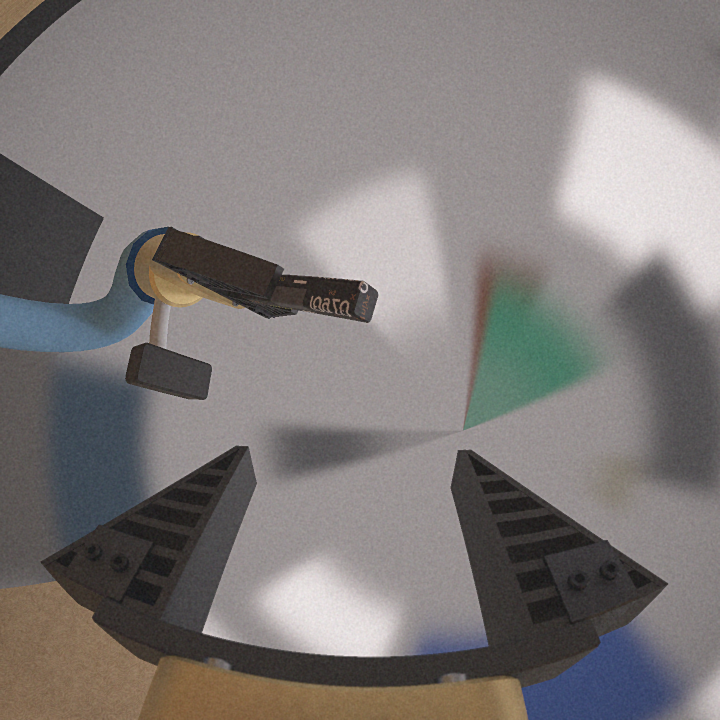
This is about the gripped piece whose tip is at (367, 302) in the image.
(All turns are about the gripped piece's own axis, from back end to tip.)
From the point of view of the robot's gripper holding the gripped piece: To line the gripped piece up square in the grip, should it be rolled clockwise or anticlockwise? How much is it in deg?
5° anticlockwise
